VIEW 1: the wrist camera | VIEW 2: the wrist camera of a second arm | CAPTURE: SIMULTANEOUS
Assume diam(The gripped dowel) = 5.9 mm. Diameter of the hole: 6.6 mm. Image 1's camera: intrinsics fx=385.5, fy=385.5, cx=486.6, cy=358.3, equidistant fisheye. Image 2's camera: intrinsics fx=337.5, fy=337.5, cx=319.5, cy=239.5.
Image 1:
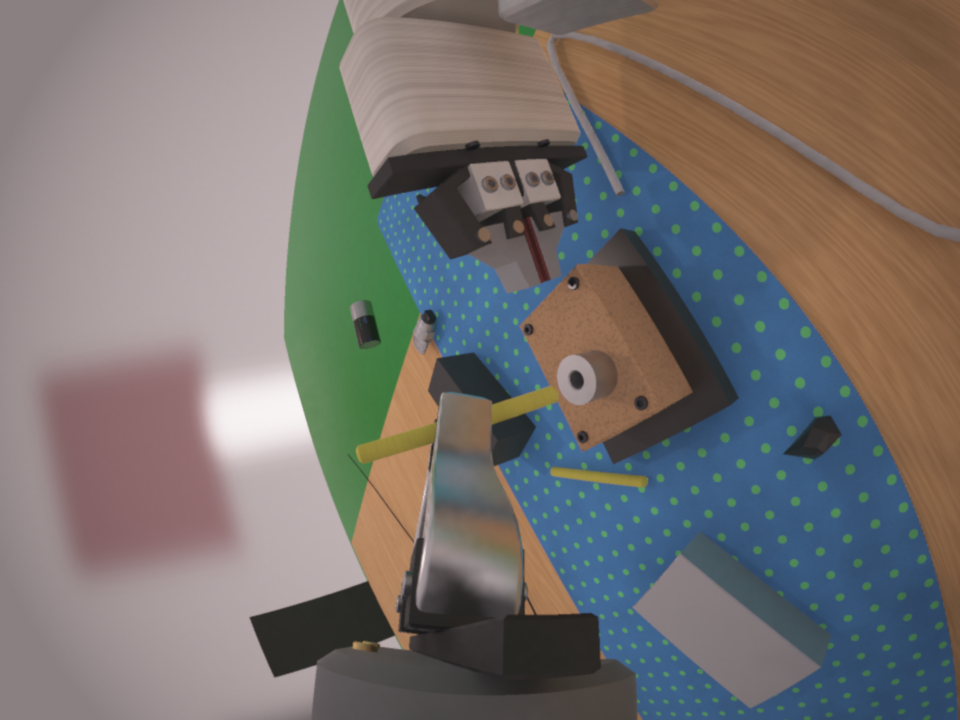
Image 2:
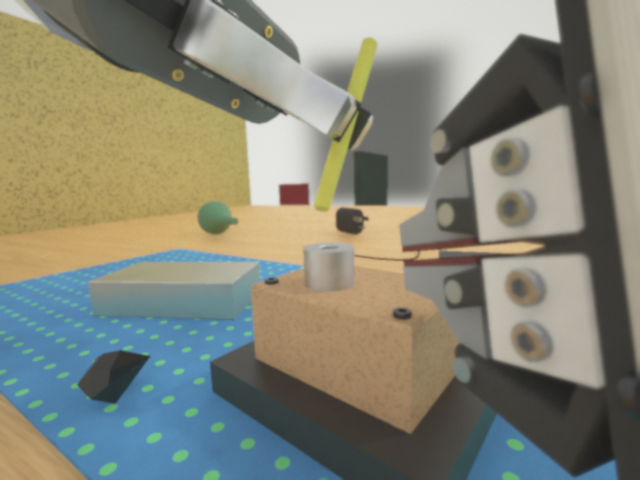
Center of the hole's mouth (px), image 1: [575, 380]
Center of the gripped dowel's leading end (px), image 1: [555, 393]
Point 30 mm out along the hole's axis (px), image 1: [512, 397]
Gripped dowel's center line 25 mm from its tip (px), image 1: [485, 416]
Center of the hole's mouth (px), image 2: [328, 246]
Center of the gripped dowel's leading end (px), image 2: [320, 210]
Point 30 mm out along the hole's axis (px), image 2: [326, 159]
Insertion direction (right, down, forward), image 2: [0.03, 0.98, 0.18]
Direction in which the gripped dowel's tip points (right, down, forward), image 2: [-0.28, 0.95, -0.10]
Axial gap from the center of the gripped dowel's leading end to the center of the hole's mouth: 12.9 mm
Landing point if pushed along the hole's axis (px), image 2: [321, 246]
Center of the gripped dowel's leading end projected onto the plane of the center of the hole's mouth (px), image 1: [580, 385]

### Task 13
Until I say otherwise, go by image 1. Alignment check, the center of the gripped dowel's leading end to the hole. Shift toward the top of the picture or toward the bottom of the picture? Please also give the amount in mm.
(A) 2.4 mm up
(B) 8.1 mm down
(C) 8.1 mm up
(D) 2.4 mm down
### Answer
A

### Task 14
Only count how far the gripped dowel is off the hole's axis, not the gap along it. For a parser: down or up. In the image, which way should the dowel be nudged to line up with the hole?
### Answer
up

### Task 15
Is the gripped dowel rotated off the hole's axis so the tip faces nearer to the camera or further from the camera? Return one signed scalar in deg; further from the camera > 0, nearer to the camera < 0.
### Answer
-24

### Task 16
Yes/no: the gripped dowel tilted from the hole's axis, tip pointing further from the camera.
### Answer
No

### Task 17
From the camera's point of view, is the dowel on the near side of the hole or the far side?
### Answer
The near side.

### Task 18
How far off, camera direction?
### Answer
1.4 mm too close to the camera.

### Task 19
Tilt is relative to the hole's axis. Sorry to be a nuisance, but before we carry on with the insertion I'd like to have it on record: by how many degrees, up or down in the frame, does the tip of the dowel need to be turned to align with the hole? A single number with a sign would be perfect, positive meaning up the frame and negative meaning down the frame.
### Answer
-3°

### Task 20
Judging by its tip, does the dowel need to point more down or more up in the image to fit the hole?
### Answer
down

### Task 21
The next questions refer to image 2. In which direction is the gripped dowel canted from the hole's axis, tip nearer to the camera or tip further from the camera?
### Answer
Nearer

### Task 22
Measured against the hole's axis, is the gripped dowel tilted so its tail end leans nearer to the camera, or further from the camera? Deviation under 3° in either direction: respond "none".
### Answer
Further
